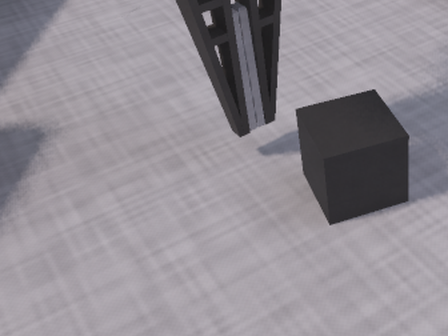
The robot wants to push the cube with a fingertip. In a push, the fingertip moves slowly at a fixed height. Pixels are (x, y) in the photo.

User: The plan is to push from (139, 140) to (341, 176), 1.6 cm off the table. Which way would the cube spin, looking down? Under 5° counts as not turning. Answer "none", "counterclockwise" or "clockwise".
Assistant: counterclockwise
